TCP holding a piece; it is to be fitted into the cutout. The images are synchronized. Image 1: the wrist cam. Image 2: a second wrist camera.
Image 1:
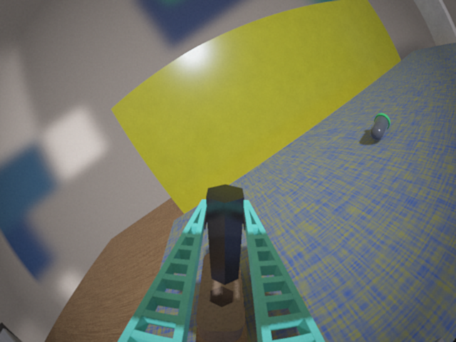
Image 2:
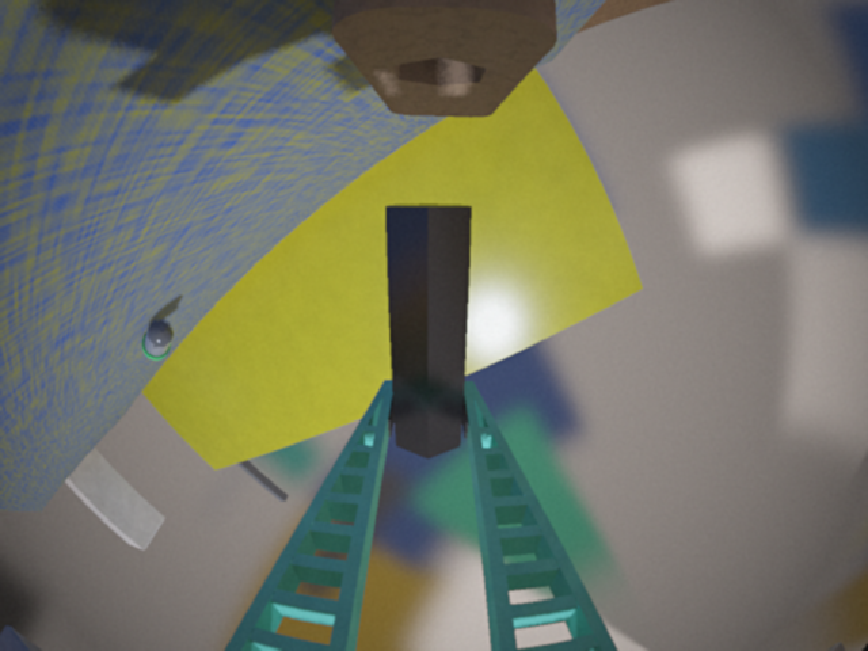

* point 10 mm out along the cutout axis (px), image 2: (438, 111)
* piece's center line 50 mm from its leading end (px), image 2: (428, 382)
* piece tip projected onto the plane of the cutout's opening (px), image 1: (223, 296)
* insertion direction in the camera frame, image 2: [0.02, -0.91, -0.41]
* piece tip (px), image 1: (224, 273)
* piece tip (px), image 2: (428, 204)
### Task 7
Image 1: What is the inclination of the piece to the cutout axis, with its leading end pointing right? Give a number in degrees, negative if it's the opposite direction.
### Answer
+1
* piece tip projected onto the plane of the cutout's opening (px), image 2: (432, 73)
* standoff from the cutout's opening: 3.4 cm
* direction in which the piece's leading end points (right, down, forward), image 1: [0.00, 0.95, 0.32]
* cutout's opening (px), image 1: (221, 296)
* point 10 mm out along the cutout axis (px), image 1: (222, 290)
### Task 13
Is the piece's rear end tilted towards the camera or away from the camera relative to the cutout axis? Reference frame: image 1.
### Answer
towards
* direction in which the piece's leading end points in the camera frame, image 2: [0.00, -0.93, -0.36]
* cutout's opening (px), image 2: (439, 73)
